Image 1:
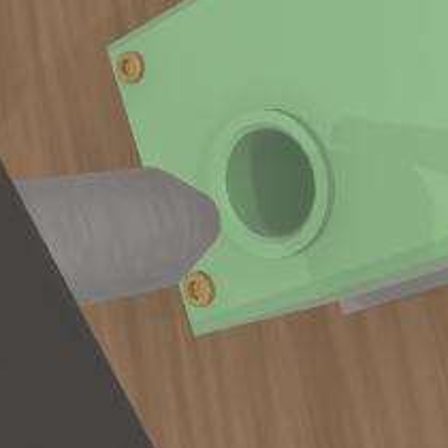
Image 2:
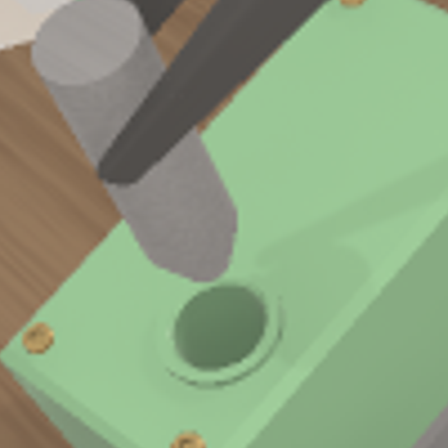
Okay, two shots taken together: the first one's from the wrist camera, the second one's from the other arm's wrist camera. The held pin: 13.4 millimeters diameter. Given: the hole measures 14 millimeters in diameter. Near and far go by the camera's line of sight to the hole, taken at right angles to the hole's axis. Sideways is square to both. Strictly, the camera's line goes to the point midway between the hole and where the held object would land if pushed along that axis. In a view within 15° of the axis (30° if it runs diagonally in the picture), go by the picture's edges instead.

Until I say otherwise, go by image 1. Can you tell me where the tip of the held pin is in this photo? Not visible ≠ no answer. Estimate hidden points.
[197, 219]
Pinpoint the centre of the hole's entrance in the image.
[264, 183]
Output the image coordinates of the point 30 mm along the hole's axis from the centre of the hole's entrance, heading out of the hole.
[97, 203]
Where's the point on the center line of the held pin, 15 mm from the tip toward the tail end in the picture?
[109, 234]
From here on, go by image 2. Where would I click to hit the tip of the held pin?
[206, 261]
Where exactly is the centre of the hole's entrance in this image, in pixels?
[217, 323]
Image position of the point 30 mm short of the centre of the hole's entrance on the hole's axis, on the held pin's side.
[144, 209]
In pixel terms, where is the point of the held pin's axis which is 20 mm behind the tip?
[160, 176]
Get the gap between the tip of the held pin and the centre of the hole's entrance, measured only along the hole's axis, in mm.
17.2
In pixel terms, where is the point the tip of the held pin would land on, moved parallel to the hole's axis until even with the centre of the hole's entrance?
[245, 325]
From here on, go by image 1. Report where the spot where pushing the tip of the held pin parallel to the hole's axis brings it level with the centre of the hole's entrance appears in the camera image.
[287, 206]
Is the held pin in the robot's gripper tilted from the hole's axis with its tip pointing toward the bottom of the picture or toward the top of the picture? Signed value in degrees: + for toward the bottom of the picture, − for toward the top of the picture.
-1
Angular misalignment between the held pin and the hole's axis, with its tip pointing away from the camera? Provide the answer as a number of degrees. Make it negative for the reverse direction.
2
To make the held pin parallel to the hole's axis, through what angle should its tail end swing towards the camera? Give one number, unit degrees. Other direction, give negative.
-2
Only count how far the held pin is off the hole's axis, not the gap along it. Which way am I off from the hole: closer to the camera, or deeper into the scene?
Closer to the camera.
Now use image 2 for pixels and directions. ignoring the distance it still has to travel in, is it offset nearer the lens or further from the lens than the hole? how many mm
nearer the lens, 2.8 mm
